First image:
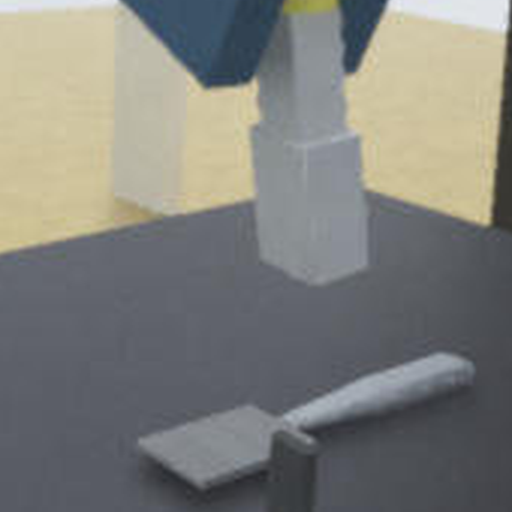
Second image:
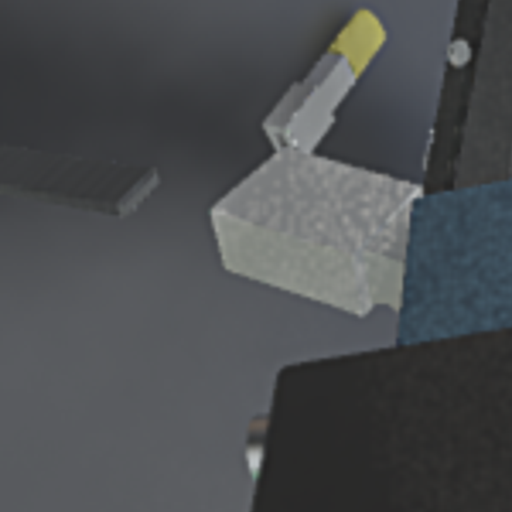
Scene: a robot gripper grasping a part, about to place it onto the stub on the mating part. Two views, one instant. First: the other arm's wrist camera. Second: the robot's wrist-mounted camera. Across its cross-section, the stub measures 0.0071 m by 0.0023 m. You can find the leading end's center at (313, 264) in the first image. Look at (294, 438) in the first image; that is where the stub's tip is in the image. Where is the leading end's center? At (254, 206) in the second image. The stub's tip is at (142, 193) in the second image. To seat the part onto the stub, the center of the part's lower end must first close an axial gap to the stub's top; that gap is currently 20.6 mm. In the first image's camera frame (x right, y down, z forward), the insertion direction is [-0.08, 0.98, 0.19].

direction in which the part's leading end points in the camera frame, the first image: [0.04, 0.96, 0.27]
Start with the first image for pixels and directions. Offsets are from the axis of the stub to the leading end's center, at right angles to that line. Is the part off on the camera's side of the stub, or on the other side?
the other side
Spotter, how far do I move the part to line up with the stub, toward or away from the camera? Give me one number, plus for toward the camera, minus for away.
+4.8 mm
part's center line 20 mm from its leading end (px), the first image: (302, 106)
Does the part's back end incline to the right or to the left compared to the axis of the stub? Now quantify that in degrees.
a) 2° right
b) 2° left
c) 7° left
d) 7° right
c
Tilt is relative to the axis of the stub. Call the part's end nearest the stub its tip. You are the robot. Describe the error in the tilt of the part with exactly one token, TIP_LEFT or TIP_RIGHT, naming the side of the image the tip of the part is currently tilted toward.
TIP_RIGHT
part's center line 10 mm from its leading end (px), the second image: (333, 231)
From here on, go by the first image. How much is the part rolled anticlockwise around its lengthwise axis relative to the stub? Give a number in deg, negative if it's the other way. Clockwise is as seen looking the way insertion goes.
-8
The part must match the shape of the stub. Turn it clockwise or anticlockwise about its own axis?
anticlockwise
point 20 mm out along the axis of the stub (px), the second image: (278, 216)
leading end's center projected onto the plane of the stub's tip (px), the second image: (111, 183)
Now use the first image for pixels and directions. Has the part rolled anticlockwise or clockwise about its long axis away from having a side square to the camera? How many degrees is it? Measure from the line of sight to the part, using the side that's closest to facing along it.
31° anticlockwise
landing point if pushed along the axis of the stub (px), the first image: (304, 421)
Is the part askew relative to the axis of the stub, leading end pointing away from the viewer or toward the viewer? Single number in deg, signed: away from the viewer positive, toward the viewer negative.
4
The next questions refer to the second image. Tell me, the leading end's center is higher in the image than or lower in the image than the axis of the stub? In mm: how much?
0.6 mm higher
